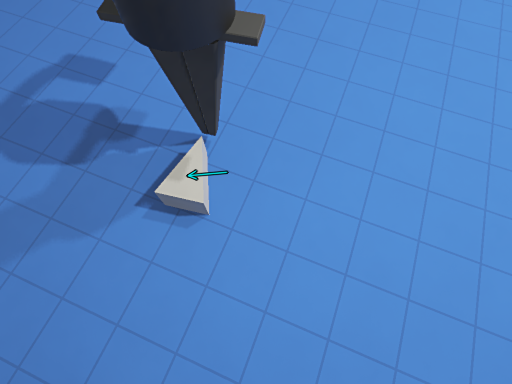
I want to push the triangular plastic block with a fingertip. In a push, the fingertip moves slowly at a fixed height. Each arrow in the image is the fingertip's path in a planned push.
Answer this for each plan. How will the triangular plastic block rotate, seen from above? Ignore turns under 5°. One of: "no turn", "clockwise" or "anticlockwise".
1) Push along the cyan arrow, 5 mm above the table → anticlockwise
